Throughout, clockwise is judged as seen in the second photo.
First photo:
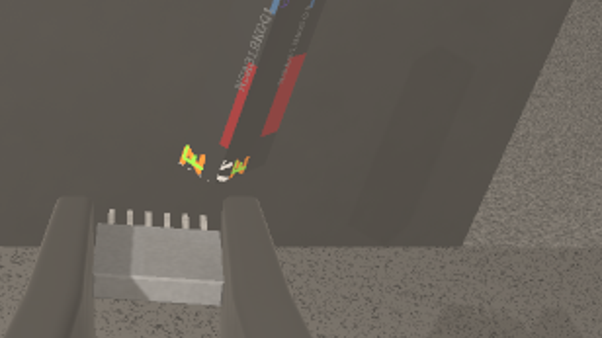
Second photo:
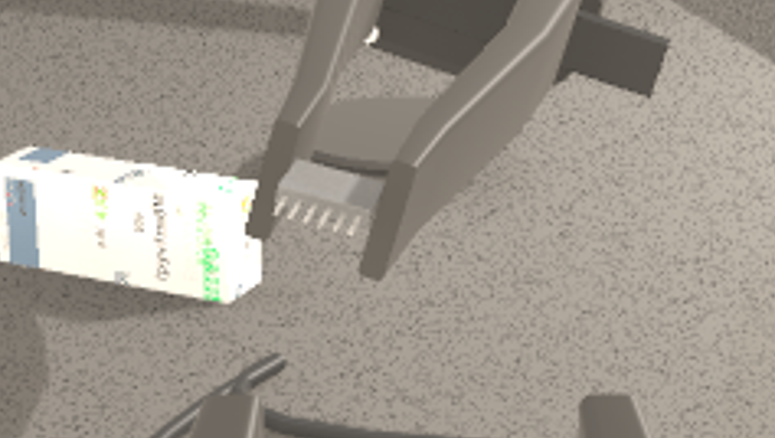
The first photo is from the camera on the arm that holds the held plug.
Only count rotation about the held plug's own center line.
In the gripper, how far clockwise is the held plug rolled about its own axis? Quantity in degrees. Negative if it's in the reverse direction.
-4
